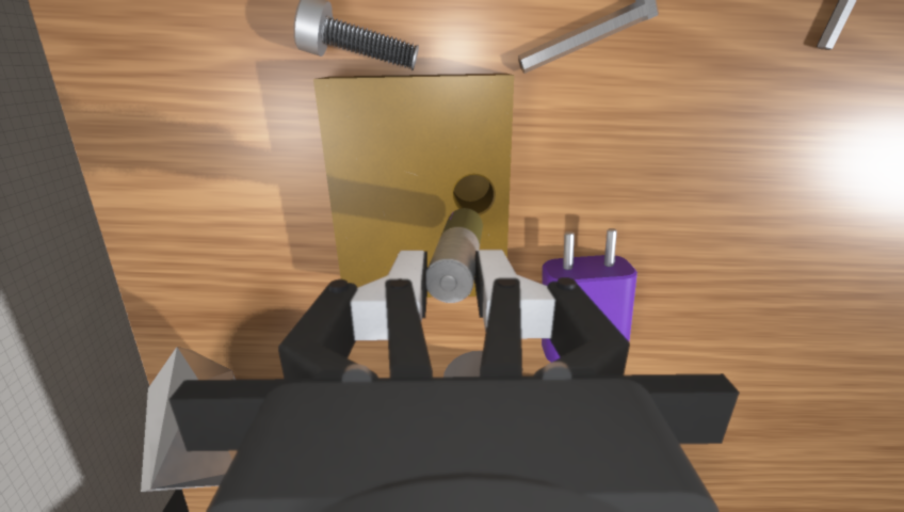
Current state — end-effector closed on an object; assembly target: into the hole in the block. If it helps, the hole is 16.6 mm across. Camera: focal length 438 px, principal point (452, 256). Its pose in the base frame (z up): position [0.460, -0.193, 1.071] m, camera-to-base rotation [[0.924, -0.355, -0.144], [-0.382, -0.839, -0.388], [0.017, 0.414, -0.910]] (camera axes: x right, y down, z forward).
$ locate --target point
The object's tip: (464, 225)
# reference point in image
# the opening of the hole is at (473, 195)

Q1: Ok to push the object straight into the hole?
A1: Not yet. Tilt the object's back end 8 deg right and 2 deg away from the camera, pivoting on its tip. Move the object 5.4 mm right and 8.3 mm towards the camera. Then push it straight in.

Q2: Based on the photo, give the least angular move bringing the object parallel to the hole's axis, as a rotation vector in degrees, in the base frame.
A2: [4, 7, 0]

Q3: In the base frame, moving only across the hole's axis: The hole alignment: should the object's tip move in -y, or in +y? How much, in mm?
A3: +y, 7.0 mm

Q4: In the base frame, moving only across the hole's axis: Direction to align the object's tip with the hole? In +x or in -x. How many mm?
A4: +x, 7.1 mm

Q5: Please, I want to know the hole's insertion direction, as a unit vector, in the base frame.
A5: [0.00, 0.00, -1.00]
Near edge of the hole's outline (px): (470, 175)
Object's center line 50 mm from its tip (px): (448, 282)
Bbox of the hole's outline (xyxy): [453, 175, 493, 214]
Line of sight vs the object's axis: 20 deg
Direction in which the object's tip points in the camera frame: [0.12, -0.39, 0.91]
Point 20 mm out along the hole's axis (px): (476, 211)
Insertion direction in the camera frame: [-0.02, -0.41, 0.91]
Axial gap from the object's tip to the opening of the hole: 10.1 mm
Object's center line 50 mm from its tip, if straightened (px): (472, 285)
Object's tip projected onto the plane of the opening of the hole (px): (463, 216)
